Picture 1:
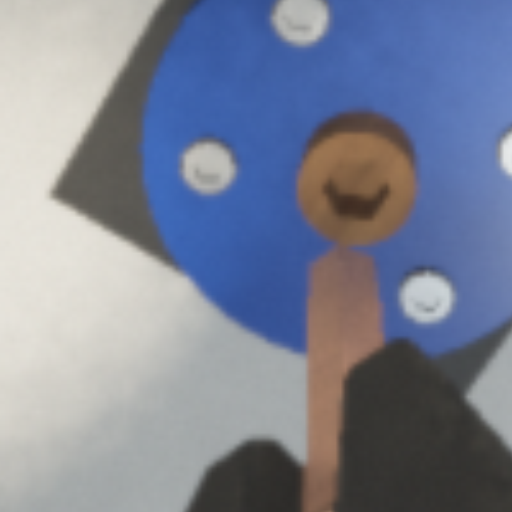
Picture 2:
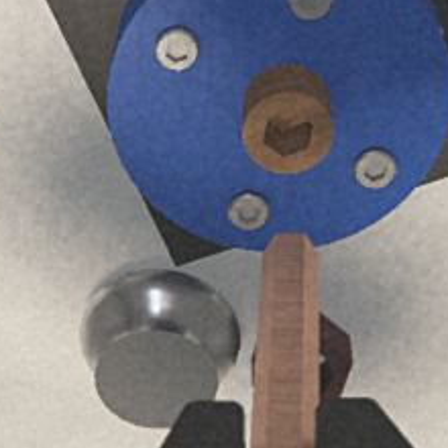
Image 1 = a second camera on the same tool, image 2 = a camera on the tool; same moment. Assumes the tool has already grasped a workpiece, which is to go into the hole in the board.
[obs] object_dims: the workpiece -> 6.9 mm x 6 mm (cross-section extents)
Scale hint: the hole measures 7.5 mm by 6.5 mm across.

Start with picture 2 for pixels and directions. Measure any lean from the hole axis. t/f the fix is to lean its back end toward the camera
false
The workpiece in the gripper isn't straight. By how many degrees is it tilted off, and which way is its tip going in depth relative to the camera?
2°, tip away from the camera
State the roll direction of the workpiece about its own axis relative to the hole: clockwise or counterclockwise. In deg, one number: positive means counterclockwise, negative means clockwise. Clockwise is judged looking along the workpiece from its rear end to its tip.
-20
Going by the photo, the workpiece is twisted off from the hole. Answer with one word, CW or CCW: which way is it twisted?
CW
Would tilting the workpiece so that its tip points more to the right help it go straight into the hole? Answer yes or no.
no
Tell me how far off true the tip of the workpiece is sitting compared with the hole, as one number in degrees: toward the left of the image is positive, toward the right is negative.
-2°
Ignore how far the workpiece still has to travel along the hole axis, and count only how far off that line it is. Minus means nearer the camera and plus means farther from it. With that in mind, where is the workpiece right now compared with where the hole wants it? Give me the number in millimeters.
+1 mm
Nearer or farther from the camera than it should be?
farther
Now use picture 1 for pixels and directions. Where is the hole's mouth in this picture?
(356, 189)
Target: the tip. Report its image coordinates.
(344, 277)
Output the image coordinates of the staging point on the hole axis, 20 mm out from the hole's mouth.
(349, 251)
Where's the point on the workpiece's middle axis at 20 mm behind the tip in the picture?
(347, 358)
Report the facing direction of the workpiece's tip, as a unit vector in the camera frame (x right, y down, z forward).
[0.10, -0.35, 0.93]
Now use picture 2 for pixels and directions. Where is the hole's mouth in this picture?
(287, 133)
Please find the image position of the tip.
(290, 252)
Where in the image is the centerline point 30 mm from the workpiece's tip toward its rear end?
(285, 397)
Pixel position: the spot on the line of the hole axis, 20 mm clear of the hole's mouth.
(292, 205)
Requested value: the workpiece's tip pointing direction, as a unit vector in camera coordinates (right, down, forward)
[0.13, -0.57, 0.81]
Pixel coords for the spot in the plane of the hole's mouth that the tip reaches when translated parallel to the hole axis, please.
(284, 138)
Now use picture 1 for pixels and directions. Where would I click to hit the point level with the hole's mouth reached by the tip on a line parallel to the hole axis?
(355, 181)
